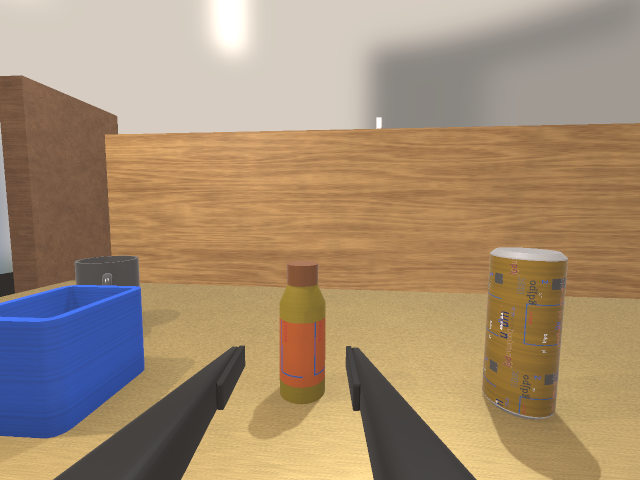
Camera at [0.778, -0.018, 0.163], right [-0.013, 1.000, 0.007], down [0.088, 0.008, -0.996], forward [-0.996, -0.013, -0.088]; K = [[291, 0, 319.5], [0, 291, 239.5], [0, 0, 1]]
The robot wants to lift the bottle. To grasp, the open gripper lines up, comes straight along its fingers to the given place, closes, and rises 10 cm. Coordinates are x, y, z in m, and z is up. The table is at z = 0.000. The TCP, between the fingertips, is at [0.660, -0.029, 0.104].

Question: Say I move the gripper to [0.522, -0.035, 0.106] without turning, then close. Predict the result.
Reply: It's held firmly, and lifts cleanly.

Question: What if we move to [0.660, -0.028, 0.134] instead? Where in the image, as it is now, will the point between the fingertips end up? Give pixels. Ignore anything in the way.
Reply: [299, 284]

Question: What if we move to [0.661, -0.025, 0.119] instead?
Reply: [306, 321]
